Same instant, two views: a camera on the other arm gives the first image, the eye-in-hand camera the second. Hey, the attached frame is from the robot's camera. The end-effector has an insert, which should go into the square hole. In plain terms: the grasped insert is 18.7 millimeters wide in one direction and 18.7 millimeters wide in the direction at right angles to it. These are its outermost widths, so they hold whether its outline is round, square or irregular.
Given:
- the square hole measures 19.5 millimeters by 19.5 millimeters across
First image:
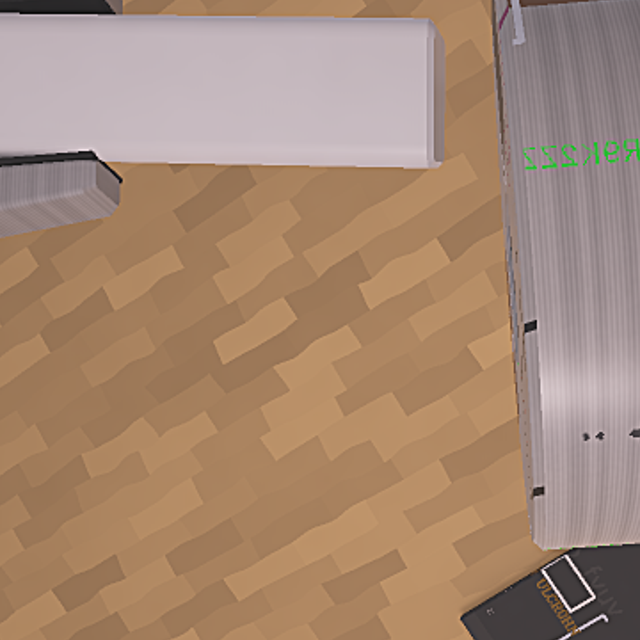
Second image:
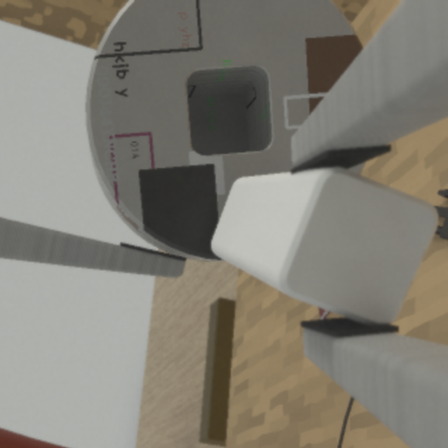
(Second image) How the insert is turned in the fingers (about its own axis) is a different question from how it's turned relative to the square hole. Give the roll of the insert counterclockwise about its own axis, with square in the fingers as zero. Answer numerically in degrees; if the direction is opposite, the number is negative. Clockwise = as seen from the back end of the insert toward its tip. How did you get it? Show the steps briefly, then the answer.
Across its tip, its midline runs from (245, 262) to (272, 191)
Square in the fingers, that would run from (260, 264) to (257, 189)
So it's rolled about 25° clockwise
=> -25
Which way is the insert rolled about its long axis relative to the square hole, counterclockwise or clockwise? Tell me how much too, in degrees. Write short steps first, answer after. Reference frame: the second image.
Across its tip, its midline runs from (245, 262) to (272, 191)
Matched to the square hole, that would run from (260, 264) to (257, 189)
So it's rolled about 25° clockwise
=> 25° clockwise
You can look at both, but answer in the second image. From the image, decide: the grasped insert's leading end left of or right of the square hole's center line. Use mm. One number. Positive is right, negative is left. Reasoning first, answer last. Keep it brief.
Tip at (259, 227), square hole at (229, 110)
Gap along the axis ≈ 7.9 mm
Pushed straight in, it lands at (251, 229)
Its miss has a component of 23.8 px right
Scale that way ≈ 4.14 px/mm
Offset = 23.8 / 4.14 = 5.7 mm
=> 5.7
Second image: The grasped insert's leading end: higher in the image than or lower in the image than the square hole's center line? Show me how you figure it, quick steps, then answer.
Tip at (259, 227), square hole at (229, 110)
Gap along the axis ≈ 7.9 mm
Pushed straight in, it lands at (251, 229)
Its miss has a component of 118.4 px down in the image
Scale that way ≈ 4.3 px/mm
Offset = 118.4 / 4.3 = 27.5 mm
=> lower
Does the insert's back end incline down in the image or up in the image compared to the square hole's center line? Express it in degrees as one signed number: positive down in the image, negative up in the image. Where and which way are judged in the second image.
6
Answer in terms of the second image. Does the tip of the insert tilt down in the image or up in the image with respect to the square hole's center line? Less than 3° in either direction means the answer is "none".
up
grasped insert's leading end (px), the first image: (439, 98)
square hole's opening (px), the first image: (511, 278)
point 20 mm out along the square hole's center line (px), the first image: (357, 290)
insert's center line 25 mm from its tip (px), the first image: (262, 96)
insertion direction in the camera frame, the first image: [1.00, -0.08, -0.03]
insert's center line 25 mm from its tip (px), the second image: (288, 233)
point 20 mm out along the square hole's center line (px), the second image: (247, 88)
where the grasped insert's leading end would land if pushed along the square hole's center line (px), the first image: (496, 93)
